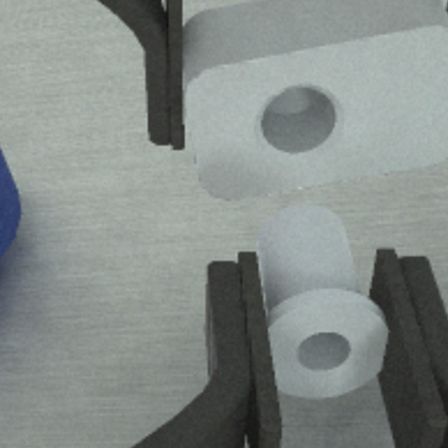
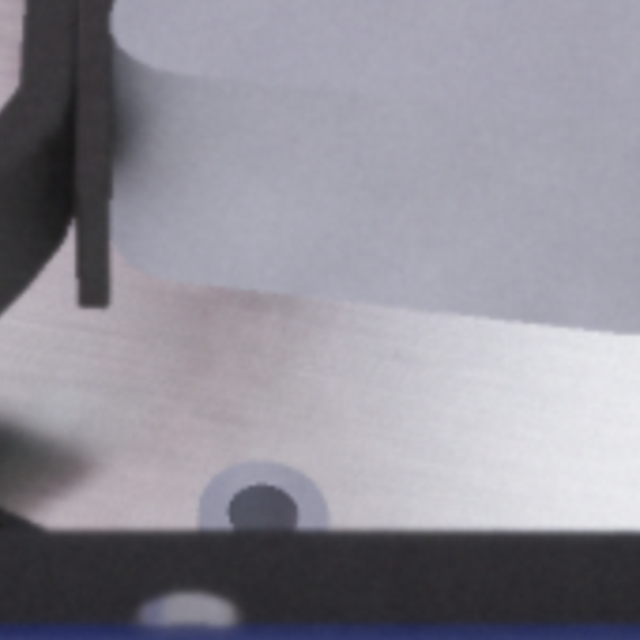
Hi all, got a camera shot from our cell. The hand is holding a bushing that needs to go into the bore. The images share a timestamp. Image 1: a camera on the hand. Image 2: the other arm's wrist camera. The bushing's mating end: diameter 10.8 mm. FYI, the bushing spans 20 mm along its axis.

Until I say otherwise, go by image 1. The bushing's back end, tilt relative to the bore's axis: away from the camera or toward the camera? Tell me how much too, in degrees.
0°
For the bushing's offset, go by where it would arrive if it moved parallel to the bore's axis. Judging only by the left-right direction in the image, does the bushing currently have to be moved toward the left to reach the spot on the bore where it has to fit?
No
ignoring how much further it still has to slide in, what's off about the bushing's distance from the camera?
it's too close
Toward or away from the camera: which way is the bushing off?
Toward the camera
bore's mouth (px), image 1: [299, 125]
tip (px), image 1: [300, 240]
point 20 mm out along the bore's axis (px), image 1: [317, 204]
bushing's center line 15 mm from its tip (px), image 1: [317, 322]
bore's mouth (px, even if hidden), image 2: [345, 184]
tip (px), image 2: [263, 513]
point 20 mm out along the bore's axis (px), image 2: [322, 368]
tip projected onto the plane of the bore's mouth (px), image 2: [292, 224]
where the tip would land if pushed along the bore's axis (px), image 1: [272, 101]
